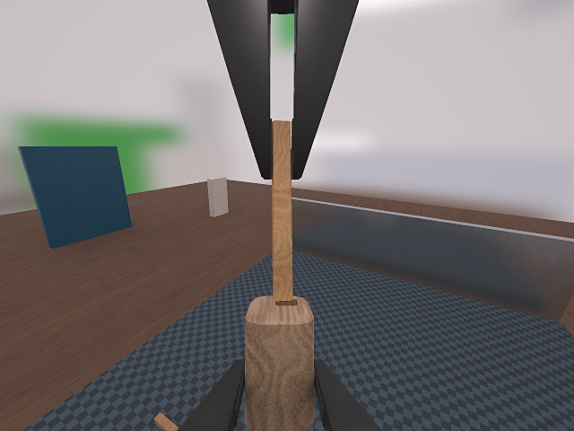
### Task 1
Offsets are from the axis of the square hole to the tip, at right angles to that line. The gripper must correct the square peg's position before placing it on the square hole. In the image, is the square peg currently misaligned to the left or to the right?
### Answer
To the left
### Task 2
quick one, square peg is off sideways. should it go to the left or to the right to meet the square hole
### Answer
to the right
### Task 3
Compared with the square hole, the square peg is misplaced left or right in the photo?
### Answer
Left
